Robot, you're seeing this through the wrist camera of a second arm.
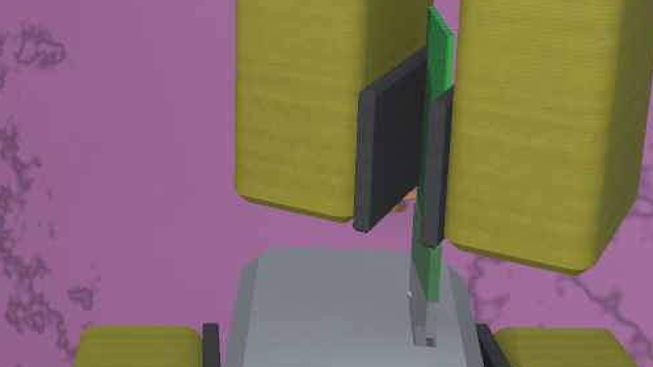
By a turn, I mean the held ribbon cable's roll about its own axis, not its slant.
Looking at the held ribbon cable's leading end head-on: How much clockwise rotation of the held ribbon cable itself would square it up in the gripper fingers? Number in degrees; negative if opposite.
-29

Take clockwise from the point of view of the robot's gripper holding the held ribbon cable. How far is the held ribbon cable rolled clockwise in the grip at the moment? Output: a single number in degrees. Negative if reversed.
-29

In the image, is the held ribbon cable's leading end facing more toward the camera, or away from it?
away

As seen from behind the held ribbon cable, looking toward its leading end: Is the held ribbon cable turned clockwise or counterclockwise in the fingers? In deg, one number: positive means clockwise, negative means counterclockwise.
-29
